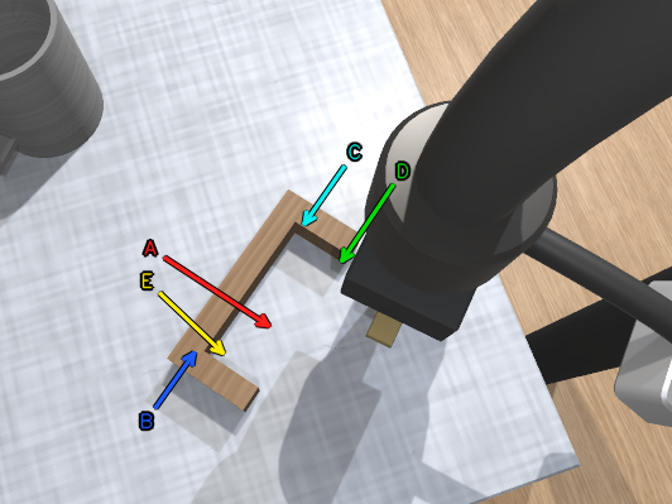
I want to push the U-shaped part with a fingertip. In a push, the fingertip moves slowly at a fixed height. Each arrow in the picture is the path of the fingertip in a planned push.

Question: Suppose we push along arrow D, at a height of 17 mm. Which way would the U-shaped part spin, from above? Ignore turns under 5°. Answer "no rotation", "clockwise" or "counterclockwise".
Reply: clockwise
